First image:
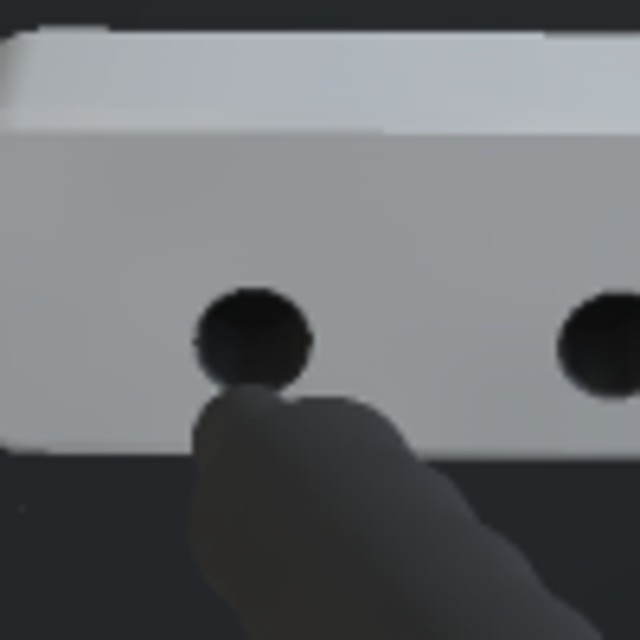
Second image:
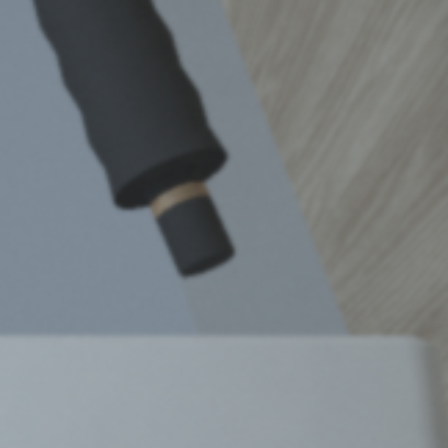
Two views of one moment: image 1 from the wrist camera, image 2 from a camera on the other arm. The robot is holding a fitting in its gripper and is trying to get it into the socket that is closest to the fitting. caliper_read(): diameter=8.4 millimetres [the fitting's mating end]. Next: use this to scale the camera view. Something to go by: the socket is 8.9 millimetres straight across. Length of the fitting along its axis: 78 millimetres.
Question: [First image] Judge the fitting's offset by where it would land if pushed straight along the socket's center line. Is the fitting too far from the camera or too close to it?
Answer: Too far from the camera, by 1.0 mm.

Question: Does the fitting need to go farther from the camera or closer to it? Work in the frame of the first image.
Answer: Closer to the camera, by 1.0 mm.

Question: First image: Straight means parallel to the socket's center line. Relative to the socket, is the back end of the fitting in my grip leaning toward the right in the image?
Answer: Yes

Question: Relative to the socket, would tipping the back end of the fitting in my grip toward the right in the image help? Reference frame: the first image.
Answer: No

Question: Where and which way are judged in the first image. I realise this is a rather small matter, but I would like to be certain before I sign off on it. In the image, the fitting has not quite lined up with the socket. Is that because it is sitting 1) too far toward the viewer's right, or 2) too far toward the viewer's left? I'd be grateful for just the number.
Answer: 2
